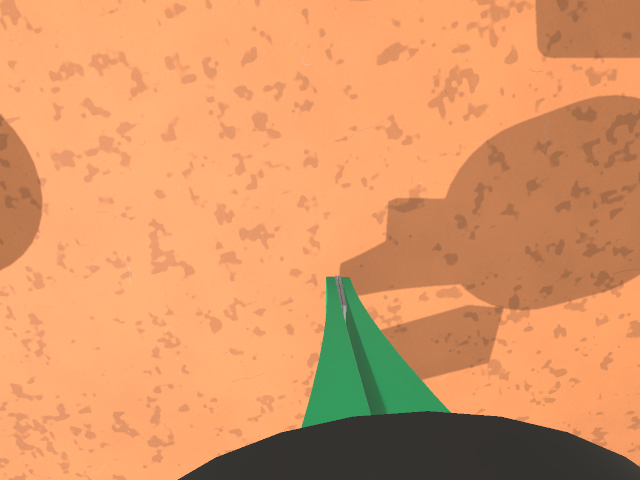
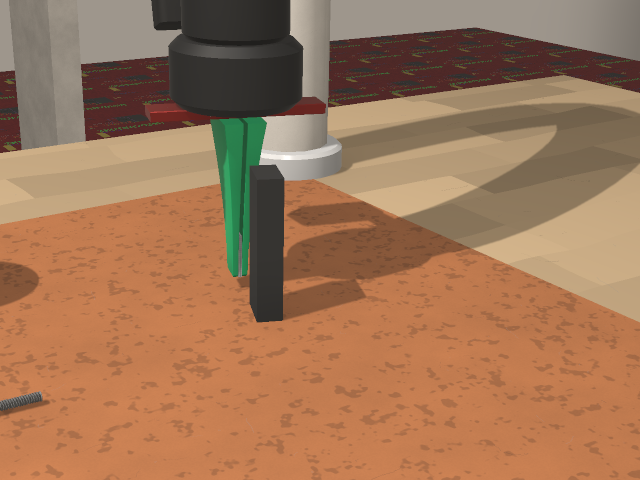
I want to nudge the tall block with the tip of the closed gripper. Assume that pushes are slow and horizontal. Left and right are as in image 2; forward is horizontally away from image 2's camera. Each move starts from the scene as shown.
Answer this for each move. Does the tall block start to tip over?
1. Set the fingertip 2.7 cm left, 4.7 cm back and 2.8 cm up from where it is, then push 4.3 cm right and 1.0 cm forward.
Yes.
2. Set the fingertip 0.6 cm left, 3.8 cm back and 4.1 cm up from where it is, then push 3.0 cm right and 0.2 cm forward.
Yes.
